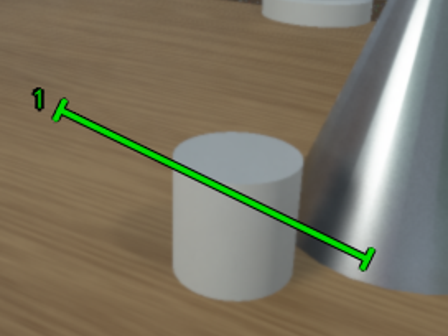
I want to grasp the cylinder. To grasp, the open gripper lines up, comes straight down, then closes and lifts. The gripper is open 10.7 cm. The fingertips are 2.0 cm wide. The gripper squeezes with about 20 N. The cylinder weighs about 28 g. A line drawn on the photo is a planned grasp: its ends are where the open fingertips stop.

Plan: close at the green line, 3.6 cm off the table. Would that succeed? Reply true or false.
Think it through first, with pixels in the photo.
Open fingertips: (60, 109) and (367, 259)
Way in: clear.
Between the pads: nothing. They close 0.2 cm short of it.
Answer: false
